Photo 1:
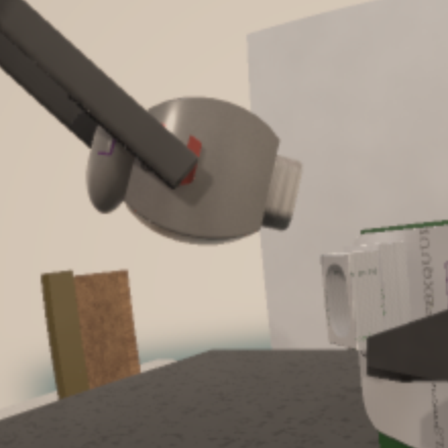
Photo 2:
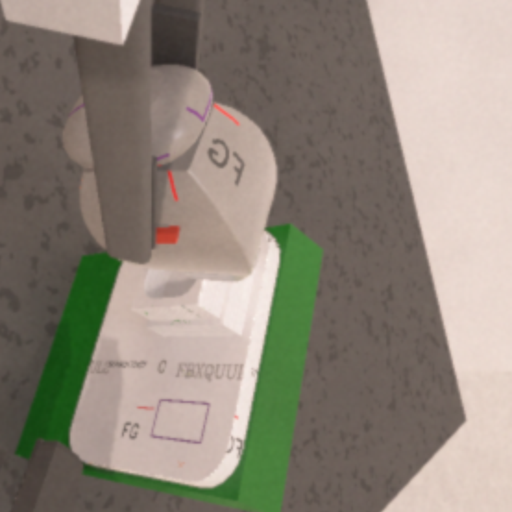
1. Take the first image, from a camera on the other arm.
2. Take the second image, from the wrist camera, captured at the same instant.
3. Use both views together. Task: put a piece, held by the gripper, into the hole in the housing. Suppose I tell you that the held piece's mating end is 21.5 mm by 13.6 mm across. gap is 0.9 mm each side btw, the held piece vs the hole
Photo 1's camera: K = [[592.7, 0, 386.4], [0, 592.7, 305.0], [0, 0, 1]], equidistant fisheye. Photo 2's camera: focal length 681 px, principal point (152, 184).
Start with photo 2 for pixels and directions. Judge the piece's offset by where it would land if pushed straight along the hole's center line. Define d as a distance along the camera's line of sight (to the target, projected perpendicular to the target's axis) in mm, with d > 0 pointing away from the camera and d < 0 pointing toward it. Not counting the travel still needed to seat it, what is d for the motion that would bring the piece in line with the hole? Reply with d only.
31.4
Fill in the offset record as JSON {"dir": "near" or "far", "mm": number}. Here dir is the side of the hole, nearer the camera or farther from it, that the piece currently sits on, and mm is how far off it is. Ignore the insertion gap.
{"dir": "near", "mm": 31.4}
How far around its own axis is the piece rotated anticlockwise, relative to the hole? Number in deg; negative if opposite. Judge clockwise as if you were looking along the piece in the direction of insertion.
0.9
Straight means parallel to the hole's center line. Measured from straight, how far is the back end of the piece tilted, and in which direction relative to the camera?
12.0°, toward the camera
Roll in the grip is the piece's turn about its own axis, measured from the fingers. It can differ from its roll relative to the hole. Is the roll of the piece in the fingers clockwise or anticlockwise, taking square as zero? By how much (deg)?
0.3 degrees clockwise
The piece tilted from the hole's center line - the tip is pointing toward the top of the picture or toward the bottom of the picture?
Down
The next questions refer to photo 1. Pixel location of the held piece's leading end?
(292, 196)
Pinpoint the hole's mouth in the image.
(337, 300)
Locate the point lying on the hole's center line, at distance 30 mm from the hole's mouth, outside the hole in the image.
(246, 313)
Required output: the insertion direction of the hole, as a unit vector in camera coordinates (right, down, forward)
[0.86, -0.13, 0.49]
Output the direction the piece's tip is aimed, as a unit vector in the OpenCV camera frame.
[0.91, 0.18, 0.37]
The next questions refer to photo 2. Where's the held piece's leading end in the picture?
(220, 259)
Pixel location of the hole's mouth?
(171, 274)
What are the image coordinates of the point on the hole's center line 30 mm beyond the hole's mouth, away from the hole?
(101, 230)
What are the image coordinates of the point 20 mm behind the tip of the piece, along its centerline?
(193, 213)
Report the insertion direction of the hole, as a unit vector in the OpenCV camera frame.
[0.68, 0.49, 0.54]
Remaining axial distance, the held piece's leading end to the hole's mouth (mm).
13.7 mm
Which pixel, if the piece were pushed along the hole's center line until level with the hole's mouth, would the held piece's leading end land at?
(252, 281)
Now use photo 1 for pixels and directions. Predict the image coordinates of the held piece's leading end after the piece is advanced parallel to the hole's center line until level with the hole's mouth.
(334, 194)
